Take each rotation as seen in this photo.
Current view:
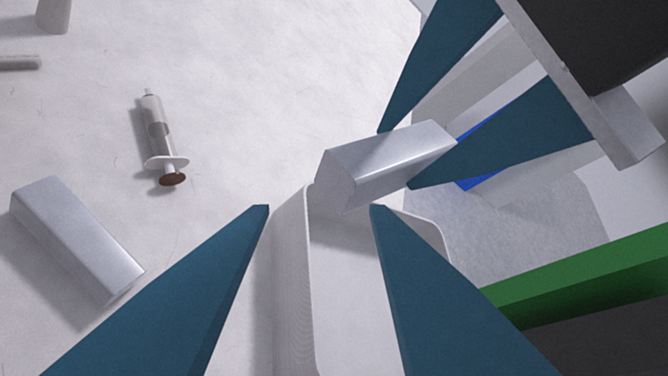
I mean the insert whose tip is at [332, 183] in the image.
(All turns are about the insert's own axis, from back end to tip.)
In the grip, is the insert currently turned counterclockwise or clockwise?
counterclockwise
